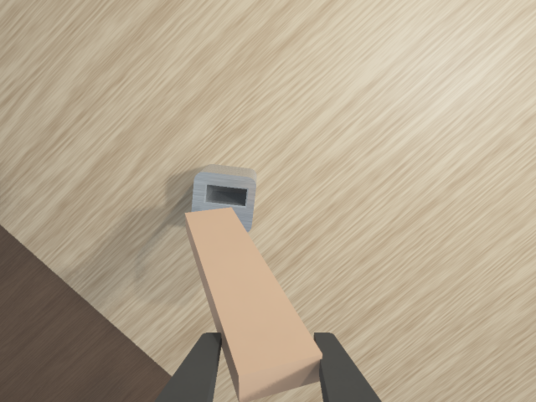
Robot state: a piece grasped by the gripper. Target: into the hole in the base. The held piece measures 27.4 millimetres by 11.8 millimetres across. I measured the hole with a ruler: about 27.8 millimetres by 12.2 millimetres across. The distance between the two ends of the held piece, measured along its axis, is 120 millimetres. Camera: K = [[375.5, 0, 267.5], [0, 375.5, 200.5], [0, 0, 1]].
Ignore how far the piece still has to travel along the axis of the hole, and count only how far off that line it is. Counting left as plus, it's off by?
6 mm
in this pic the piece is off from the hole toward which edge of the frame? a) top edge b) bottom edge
b
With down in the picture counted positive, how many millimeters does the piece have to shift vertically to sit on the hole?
-6 mm
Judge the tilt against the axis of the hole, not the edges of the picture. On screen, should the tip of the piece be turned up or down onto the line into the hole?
down
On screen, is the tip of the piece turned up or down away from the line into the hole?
up
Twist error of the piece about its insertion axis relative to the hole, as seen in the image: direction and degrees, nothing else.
counterclockwise 8°
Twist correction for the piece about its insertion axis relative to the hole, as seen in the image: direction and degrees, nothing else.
clockwise 8°
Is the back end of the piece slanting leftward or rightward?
It slants rightward.
